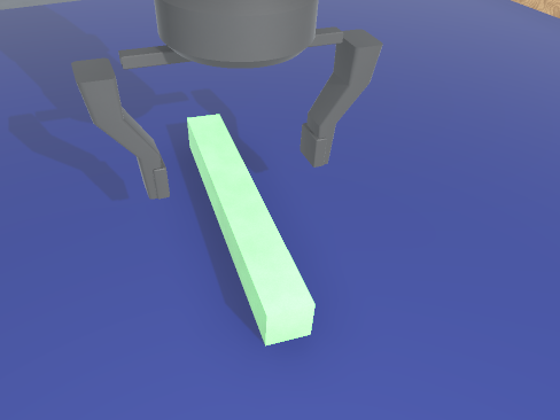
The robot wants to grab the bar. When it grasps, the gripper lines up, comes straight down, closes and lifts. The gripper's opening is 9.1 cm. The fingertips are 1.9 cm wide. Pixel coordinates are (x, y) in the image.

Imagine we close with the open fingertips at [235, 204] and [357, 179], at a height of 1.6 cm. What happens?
A finger hits the bar on the way in.
